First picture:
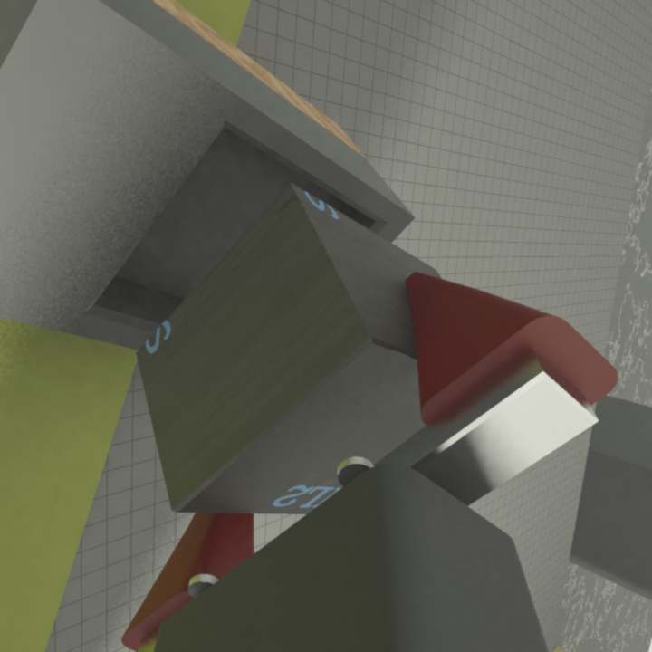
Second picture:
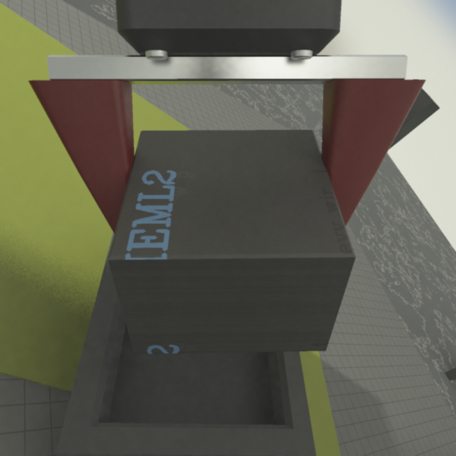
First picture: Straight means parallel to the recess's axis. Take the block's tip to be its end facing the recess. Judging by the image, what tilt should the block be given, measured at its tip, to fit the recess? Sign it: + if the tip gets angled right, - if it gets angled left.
-4°
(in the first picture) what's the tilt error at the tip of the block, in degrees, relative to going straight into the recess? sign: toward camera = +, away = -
+2°
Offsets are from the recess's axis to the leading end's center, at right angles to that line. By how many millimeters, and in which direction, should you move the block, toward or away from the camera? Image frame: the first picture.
8.3 mm away from the camera
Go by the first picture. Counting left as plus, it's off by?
-5.8 mm
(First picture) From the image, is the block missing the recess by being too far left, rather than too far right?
No
